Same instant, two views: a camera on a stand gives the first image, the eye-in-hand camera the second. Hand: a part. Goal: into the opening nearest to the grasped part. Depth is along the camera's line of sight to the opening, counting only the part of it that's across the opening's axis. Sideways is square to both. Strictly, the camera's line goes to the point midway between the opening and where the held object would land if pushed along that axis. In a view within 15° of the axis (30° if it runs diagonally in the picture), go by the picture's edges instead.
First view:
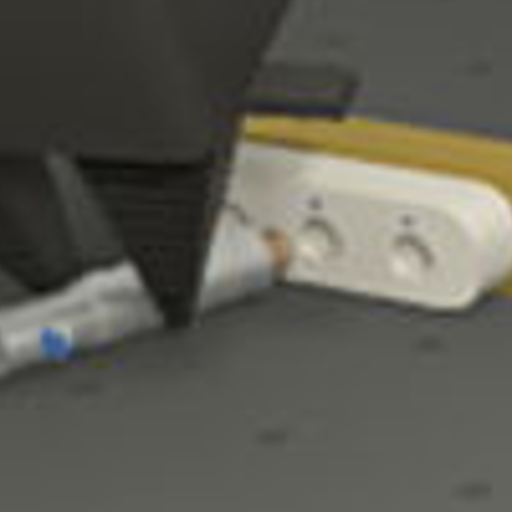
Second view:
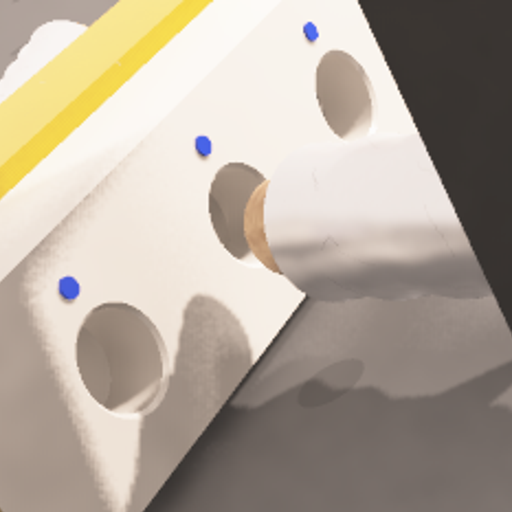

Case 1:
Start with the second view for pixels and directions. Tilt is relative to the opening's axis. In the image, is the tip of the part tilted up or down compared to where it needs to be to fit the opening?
up

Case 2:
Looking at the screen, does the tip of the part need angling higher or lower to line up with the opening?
Lower

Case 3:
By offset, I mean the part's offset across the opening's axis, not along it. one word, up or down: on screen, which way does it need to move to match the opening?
up

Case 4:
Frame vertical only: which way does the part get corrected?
Toward the top

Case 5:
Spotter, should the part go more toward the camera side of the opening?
No

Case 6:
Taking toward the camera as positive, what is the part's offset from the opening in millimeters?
4.3 mm

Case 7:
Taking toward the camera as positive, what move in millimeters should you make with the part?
-4.3 mm

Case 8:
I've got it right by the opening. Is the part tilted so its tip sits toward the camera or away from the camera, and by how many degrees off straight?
Tip away from the camera, 15°

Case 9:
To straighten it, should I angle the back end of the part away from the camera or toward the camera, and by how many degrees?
Away from the camera, 15 degrees

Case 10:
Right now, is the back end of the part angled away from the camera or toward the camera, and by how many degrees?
Toward the camera, 15 degrees
